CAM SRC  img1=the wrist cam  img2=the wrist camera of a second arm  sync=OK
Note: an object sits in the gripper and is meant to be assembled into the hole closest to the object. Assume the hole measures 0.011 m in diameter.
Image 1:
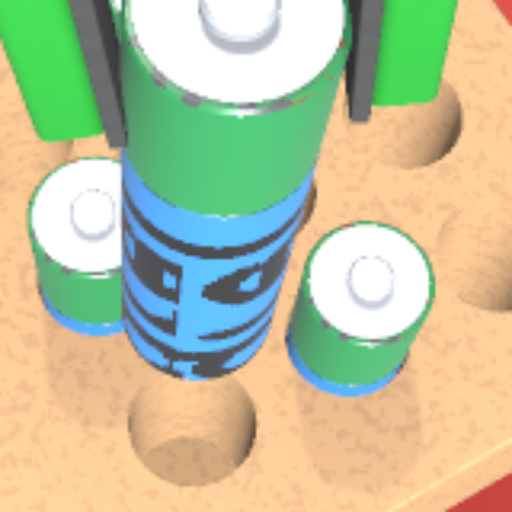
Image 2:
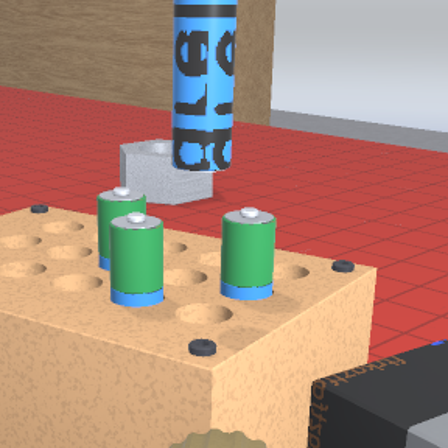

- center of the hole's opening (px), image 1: (192, 424)
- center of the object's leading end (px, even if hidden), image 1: (196, 310)
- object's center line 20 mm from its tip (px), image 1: (211, 204)
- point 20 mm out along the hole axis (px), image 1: (197, 362)
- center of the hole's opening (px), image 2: (203, 313)
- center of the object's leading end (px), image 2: (200, 167)
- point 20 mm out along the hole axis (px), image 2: (205, 208)
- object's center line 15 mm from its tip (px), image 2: (203, 78)
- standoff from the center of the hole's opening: 27 mm
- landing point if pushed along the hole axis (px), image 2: (198, 310)
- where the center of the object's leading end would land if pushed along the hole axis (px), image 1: (189, 403)
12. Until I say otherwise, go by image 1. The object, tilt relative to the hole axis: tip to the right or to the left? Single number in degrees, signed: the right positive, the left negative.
-1.1
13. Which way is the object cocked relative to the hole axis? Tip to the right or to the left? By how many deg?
left, 1.1°
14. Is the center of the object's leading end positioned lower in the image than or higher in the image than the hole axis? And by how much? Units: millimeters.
higher, 2 mm
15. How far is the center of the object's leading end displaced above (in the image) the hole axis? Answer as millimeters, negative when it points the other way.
2
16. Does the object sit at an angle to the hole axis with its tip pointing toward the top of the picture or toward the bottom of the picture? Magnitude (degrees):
down, 1.1°
